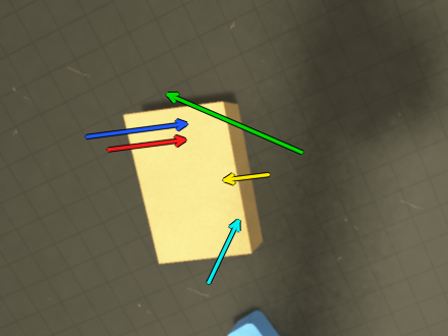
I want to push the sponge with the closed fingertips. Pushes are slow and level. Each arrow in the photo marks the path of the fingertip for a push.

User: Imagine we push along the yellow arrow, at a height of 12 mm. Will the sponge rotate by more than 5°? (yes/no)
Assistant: no
